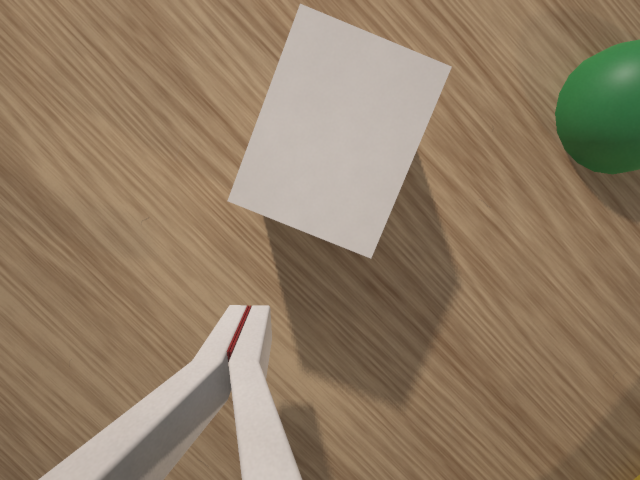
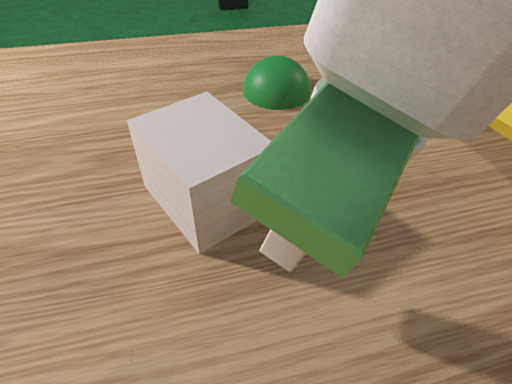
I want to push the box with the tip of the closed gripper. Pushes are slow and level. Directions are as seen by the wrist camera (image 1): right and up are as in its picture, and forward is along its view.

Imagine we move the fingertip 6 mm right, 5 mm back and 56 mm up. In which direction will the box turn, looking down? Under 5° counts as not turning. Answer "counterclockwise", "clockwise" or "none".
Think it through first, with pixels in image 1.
The push goes from (250, 322) to (264, 172).
In image 1, it goes mostly up.
The center of mass is at (334, 152). Projected to the push's height, it's at (335, 146).
The push's line passes left of the center of mass.
Pushing up, left of the center of mass, turns it clockwise.
Answer: clockwise

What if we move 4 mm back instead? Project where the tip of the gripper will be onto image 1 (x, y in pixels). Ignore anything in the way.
(248, 325)

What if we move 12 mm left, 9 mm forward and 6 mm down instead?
(227, 331)
